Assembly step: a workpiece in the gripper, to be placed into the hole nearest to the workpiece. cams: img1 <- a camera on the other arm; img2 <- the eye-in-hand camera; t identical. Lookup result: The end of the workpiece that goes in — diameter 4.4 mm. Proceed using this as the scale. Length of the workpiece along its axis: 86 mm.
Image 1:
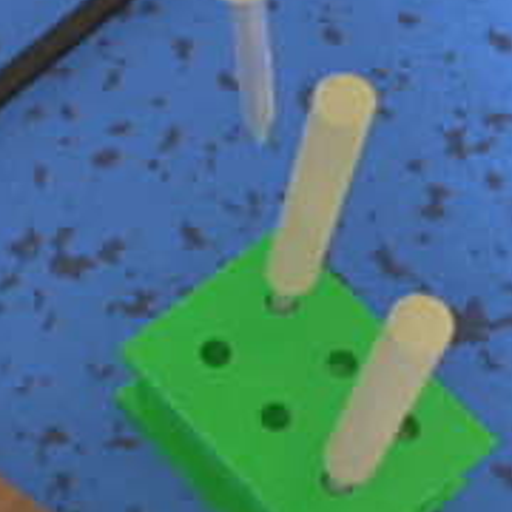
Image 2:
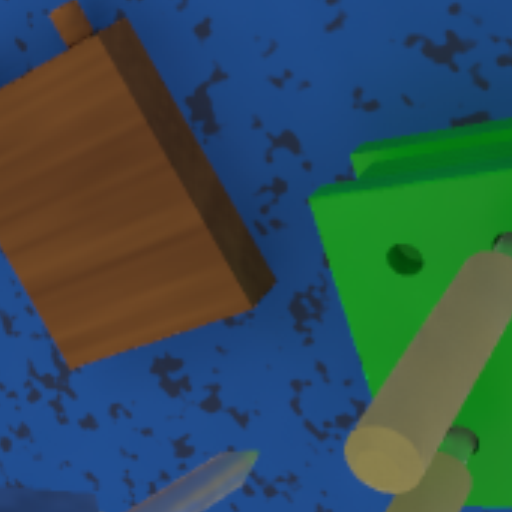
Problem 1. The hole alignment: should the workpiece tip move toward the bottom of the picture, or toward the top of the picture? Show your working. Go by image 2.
Tip at (257, 452), hole at (404, 259)
Gap along the axis ≈ 64.2 mm
Pushed straight in, it lands at (411, 248)
Its miss has a component of 12.7 px toward the top of the picture
Scale that way ≈ 5.48 px/mm
Offset = 12.7 / 5.48 = 2.3 mm
So: down
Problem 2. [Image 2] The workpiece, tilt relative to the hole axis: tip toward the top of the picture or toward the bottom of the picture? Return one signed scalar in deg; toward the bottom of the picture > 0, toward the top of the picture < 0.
8
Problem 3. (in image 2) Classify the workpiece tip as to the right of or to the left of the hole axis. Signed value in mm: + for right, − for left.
0.6
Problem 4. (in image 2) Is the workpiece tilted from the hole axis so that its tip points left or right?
right
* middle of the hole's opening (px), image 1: (215, 353)
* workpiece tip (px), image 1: (261, 143)
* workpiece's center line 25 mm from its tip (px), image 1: (249, 18)
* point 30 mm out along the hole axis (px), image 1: (234, 274)
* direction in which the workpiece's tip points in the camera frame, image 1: [0.19, 0.37, 0.91]
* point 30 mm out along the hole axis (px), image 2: (342, 342)
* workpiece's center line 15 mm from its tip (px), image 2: (191, 494)
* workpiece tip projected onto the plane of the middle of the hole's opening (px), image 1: (215, 341)
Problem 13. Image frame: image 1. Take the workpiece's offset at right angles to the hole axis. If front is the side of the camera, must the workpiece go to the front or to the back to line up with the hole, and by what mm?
To the front, 2.3 mm.
